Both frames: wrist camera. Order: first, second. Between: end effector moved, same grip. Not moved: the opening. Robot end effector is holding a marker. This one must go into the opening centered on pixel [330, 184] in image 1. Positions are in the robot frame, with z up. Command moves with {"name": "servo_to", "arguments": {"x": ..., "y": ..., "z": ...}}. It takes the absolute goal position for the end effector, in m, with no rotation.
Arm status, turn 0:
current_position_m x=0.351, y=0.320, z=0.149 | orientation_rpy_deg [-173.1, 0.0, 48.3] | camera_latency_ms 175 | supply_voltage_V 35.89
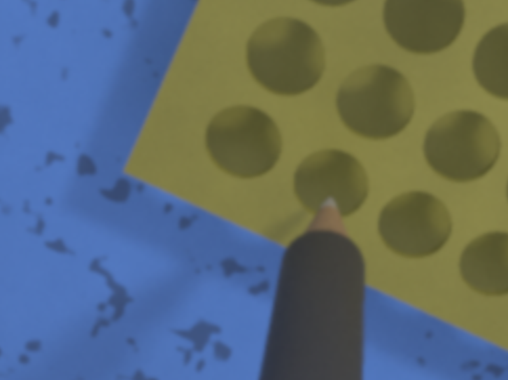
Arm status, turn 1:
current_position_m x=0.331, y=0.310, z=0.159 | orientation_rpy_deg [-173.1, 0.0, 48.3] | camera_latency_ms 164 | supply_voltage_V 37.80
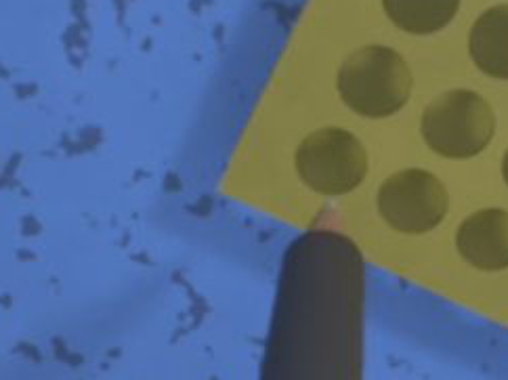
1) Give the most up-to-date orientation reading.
[-173.1, 0.0, 48.3]
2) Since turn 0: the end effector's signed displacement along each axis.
x=-0.020, y=-0.010, z=0.010
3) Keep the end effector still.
{"name": "servo_to", "arguments": {"x": 0.331, "y": 0.310, "z": 0.159}}
